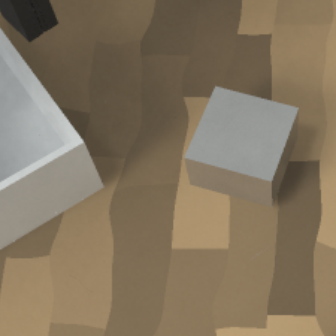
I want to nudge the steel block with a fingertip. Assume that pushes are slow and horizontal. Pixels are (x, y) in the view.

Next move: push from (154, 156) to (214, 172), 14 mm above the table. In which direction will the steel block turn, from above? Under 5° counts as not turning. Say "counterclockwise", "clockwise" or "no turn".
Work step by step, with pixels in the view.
In the view, it goes mostly right.
The center of mass is at (243, 146).
The push's line passes below the center of mass.
Pushing right, below the center of mass, turns it counterclockwise.
Answer: counterclockwise
